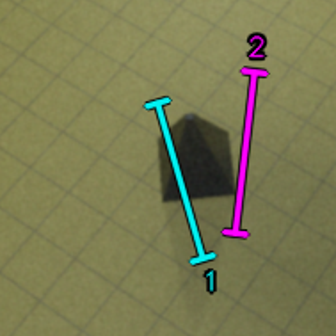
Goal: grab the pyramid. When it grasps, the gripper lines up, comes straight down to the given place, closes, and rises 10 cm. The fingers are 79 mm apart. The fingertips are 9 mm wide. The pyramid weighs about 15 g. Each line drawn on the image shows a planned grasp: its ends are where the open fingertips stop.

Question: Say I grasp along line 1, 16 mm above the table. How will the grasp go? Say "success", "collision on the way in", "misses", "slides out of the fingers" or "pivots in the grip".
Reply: success
